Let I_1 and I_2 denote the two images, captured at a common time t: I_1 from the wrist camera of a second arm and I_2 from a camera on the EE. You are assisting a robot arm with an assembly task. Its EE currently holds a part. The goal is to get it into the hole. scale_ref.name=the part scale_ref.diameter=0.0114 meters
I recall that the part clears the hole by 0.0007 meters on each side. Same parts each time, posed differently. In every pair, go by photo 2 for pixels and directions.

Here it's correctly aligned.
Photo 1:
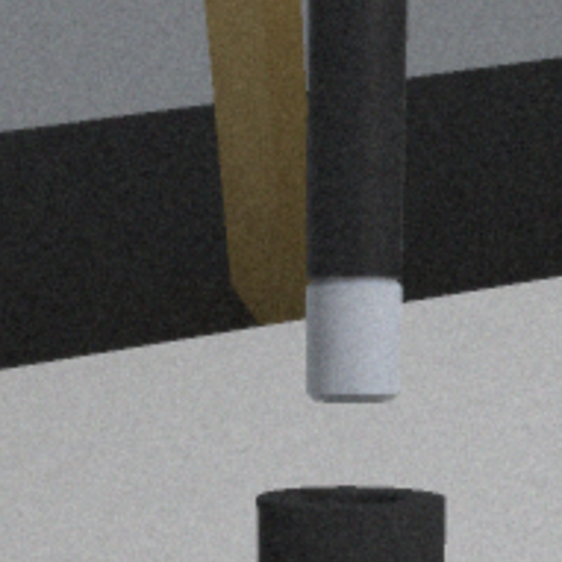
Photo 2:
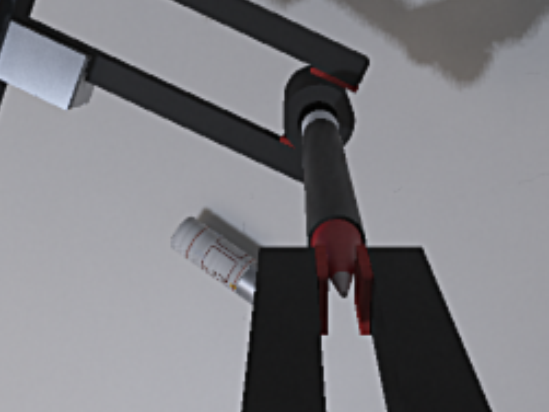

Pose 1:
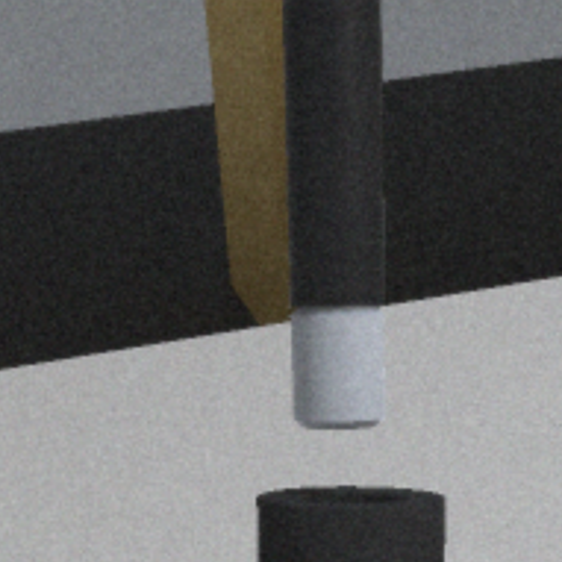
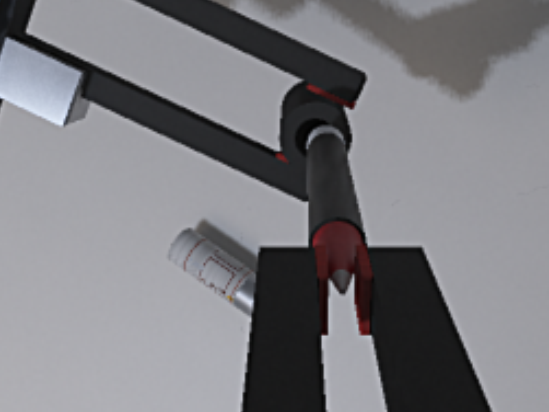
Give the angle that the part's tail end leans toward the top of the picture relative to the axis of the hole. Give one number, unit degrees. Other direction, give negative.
2

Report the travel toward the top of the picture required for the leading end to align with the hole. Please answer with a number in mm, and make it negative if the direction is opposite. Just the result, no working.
0

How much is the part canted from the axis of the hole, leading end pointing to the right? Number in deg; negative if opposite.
1
